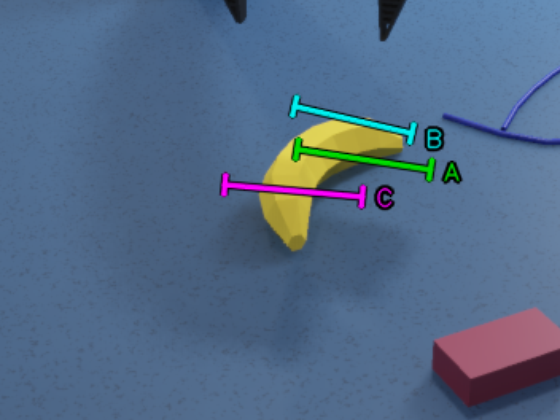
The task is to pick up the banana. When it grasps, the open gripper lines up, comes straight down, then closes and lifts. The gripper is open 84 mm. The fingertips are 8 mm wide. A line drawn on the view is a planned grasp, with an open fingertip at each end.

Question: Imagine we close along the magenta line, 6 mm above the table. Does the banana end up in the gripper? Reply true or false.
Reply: true
